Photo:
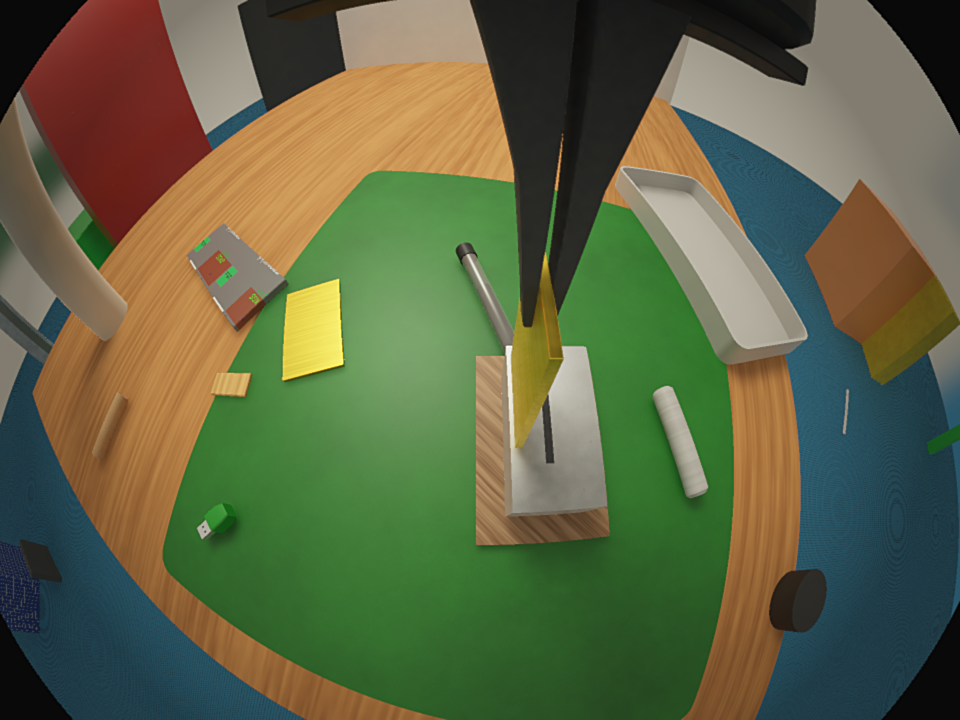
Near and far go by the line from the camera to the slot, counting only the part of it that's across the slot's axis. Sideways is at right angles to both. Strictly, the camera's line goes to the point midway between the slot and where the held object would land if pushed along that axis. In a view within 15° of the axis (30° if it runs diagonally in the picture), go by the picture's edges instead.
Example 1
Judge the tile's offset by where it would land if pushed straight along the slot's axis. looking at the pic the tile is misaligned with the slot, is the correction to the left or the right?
to the right
